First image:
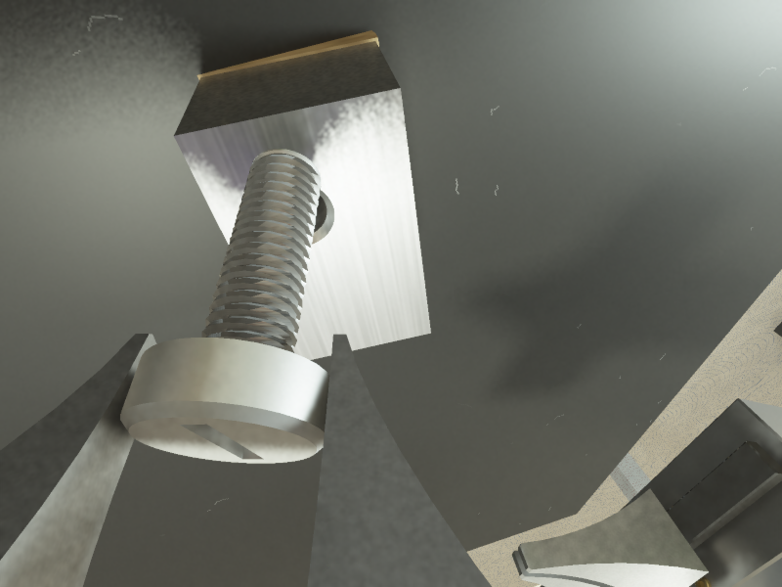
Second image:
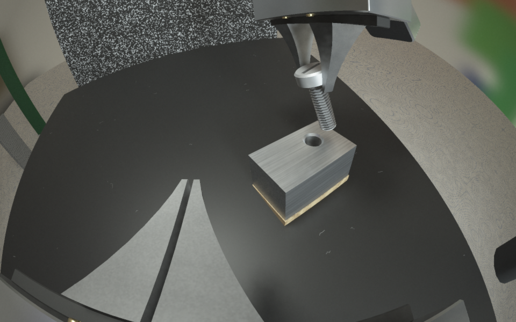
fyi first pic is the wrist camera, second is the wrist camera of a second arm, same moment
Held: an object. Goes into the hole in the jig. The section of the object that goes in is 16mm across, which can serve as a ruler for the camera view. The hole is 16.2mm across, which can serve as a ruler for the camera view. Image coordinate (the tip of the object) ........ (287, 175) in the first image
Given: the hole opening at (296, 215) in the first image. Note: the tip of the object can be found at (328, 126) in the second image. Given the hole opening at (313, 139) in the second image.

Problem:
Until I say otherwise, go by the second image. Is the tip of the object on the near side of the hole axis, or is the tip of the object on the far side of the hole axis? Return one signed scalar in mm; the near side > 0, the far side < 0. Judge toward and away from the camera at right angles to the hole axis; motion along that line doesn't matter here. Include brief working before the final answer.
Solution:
The second image: tip at (328, 126), hole at (313, 139)
The first image: tip at (287, 175), hole at (296, 215)
Let g be the gap along the axis, d the offset away from the second image's camera, and s the offset to the right in the second image
s ≈ 12.5 mm
In the second image it looks 14.0 mm out along the axis: 0.79 g + 0.61 d - 0.02 s = 14.0
In the first image it looks -8.9 mm out along the axis: 0.54 g - 0.48 d - 0.69 s = -8.9
Solving: g = 9.4 mm, d = 11.2 mm
Answer: -11.2
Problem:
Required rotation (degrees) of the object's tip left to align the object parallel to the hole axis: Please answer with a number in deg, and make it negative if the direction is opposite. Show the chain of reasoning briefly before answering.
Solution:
Tip at (328, 126)
50 mm back along its center line: (314, 77)
If it were straight, that would be at (333, 75)
The difference has a component of 19.1 px left
At about 1.22 px/mm, that's 19.1 / 1.22 = 15.7 mm
Its back end leans asin(15.7 / 50) = 18° that way, so its tip points right
Answer: 18
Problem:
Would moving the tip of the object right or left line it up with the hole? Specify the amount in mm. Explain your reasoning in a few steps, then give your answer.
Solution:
Tip at (328, 126), hole at (313, 139)
Gap along the axis ≈ 9.5 mm
Pushed straight in, it lands at (327, 134)
Its miss has a component of 13.1 px right
Scale that way ≈ 1.05 px/mm
Offset = 13.1 / 1.05 = 12.5 mm
Answer: left, 12.5 mm
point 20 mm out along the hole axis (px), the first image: (297, 263)
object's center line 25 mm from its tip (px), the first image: (266, 265)
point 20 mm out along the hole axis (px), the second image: (314, 121)
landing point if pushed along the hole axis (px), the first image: (287, 156)
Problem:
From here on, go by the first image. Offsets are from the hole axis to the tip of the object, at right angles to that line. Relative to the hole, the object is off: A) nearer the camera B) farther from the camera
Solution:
A
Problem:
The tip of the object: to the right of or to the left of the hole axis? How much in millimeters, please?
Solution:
left, 2.3 mm
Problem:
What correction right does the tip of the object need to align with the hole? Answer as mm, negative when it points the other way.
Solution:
2.3
